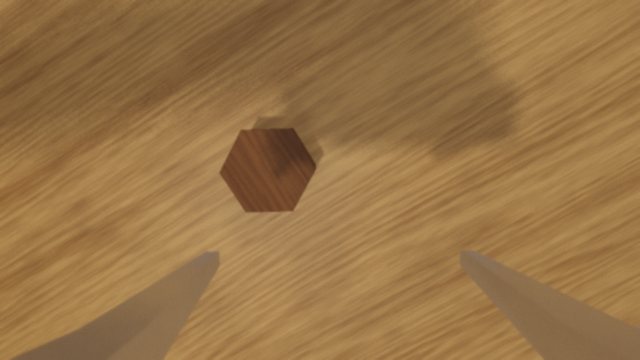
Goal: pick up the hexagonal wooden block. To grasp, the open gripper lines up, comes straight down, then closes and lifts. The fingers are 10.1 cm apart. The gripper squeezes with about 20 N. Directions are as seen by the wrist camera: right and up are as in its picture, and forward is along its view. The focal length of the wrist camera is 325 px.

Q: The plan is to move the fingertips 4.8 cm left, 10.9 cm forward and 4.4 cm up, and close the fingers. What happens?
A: It's held firmly, and lifts cleanly.

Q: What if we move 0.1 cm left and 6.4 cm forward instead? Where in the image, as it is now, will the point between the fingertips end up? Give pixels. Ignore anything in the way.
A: [332, 232]

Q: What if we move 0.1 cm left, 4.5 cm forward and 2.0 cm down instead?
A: [333, 274]

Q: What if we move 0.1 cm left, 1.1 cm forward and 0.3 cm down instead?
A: [337, 257]

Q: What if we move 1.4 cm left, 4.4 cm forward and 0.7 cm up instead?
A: [310, 225]
